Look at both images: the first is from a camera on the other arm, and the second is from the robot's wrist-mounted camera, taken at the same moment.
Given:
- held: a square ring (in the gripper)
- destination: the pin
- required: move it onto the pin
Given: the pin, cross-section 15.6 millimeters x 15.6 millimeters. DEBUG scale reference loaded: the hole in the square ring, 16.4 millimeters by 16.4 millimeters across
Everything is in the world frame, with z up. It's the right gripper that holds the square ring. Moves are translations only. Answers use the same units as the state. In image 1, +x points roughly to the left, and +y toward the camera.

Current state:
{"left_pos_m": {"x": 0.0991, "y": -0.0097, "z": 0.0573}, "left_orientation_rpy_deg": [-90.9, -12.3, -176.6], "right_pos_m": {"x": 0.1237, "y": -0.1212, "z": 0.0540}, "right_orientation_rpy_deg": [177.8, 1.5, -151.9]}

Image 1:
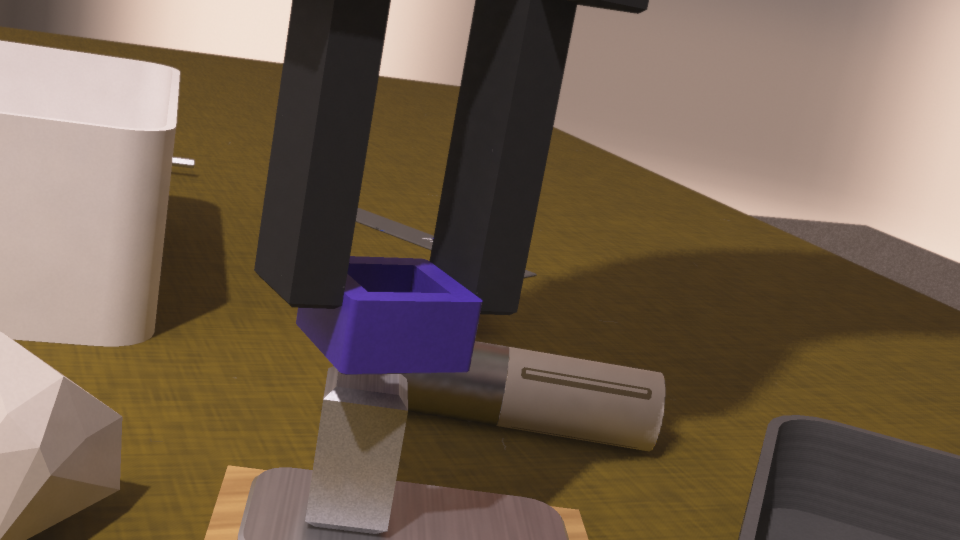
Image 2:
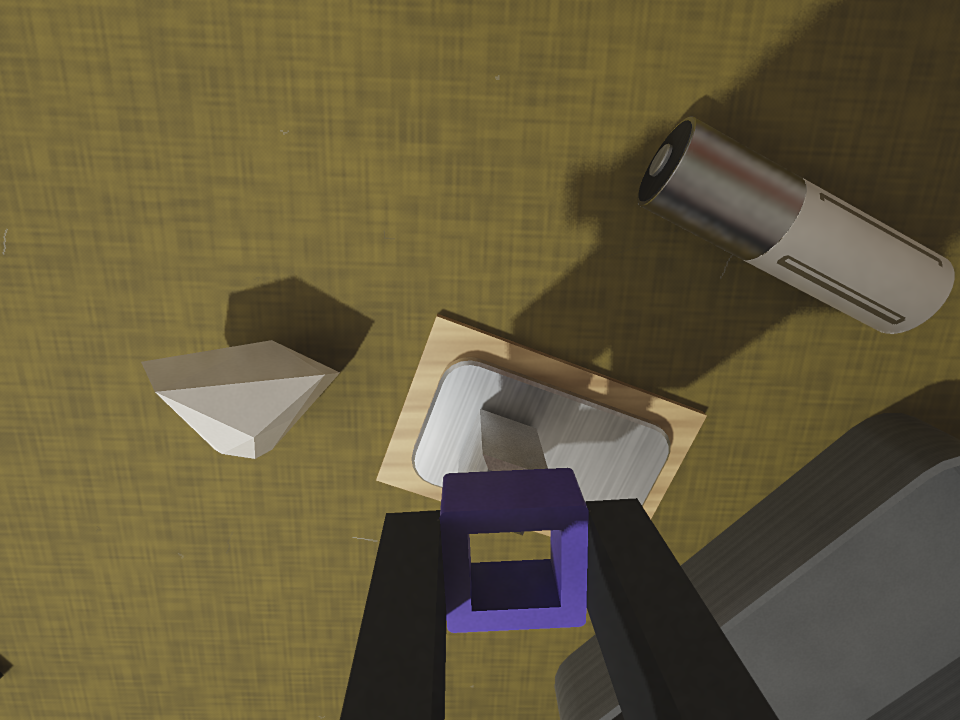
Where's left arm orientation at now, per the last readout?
[-90.9, -12.3, -176.6]
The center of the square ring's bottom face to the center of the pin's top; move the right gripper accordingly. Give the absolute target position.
{"x": 0.1251, "y": -0.1223, "z": 0.0470}
